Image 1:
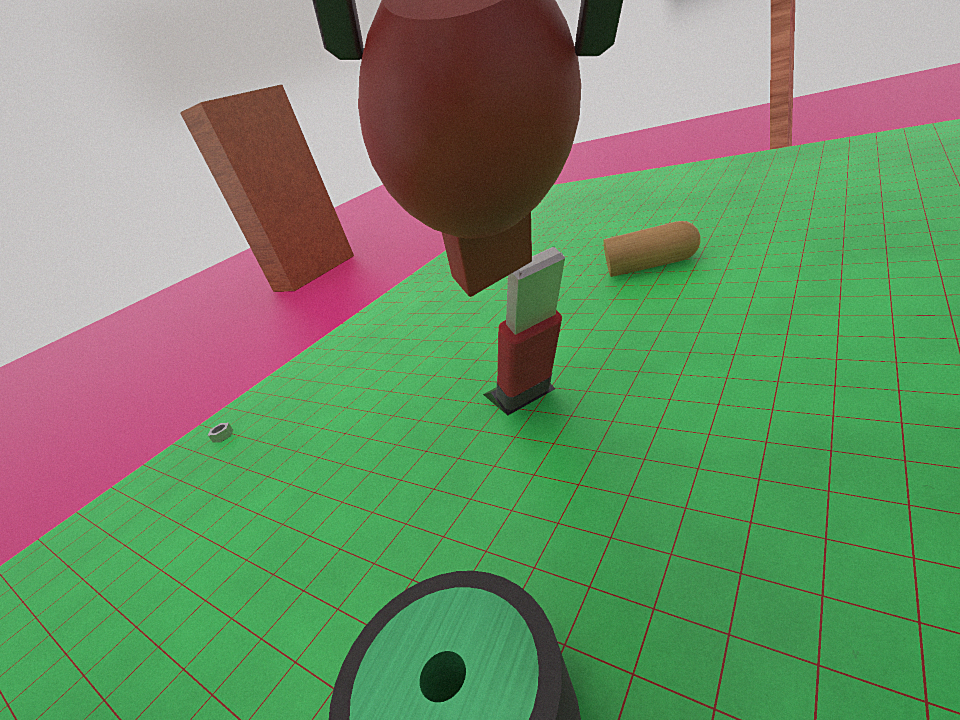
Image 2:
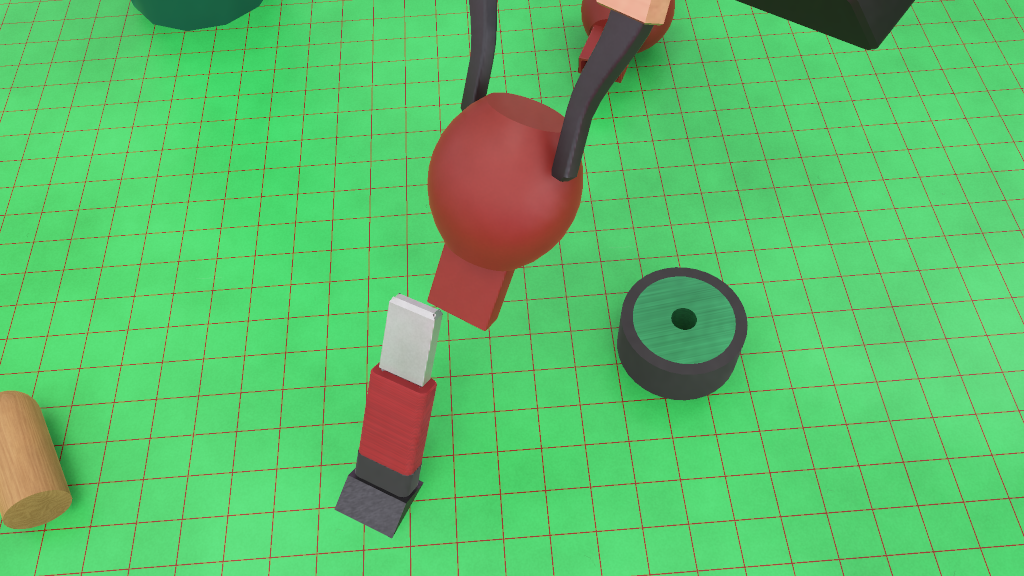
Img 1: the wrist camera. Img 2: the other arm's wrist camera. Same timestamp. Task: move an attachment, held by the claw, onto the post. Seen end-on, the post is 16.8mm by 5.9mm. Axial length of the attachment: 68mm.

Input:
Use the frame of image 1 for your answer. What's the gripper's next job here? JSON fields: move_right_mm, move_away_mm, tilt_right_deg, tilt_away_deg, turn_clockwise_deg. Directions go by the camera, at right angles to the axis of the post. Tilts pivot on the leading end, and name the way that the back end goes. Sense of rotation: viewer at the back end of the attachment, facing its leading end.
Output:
{"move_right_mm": 12.7, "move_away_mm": 9.1, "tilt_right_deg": 5, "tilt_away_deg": 4, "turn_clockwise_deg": 1}
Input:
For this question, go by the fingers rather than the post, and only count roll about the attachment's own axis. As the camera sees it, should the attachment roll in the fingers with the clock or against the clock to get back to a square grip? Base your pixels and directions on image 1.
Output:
with the clock
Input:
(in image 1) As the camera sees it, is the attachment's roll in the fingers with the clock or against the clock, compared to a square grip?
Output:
against the clock
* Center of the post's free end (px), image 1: (537, 259)
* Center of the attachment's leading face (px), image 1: (492, 268)
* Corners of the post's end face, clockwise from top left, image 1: (510, 264), (554, 244), (563, 253), (519, 274)
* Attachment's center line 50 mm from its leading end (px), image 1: (469, 92)
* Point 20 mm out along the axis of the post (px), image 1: (543, 202)
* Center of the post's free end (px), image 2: (416, 303)
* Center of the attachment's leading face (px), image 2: (462, 310)
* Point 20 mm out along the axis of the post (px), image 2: (426, 248)
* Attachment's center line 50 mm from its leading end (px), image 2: (509, 169)
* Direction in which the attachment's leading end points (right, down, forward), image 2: [-0.29, 0.81, 0.51]
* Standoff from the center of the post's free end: 4.3 mm
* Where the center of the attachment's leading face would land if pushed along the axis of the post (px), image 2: (459, 321)
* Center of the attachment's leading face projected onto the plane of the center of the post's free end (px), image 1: (491, 279)
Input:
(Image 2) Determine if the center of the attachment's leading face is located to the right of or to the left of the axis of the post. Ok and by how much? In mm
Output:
Right, 14.4 mm
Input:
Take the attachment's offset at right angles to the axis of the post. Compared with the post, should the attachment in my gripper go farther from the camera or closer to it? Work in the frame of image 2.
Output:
It should go farther from the camera.
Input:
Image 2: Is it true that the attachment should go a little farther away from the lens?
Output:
Yes
